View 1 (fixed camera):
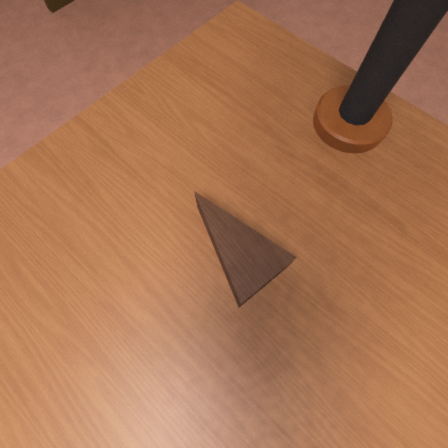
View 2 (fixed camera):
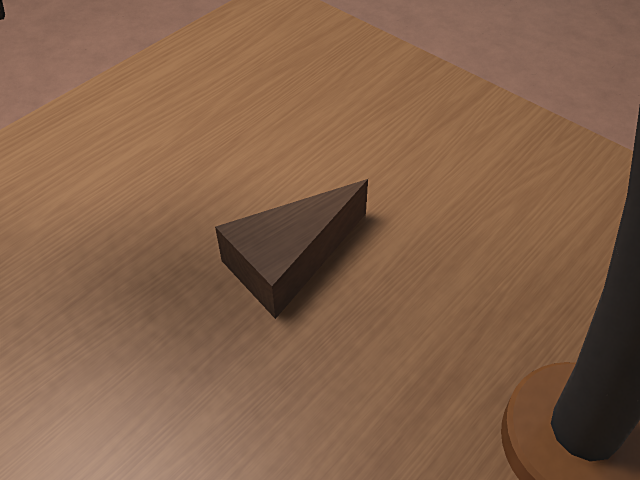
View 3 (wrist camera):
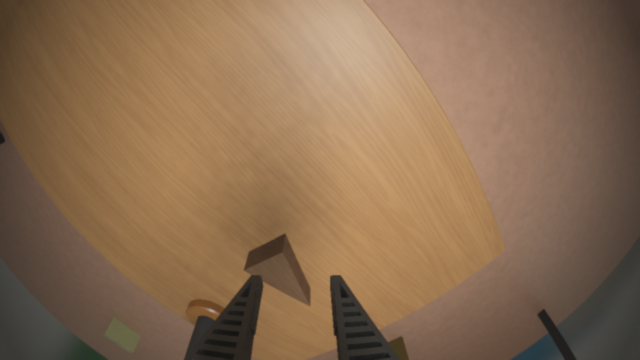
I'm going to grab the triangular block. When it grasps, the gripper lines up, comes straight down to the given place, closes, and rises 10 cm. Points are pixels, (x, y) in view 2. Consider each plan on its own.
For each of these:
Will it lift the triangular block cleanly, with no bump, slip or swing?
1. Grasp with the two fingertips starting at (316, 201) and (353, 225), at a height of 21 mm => Yes
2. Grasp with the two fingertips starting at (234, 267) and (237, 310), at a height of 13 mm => No
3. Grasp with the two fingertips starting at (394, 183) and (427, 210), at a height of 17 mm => No
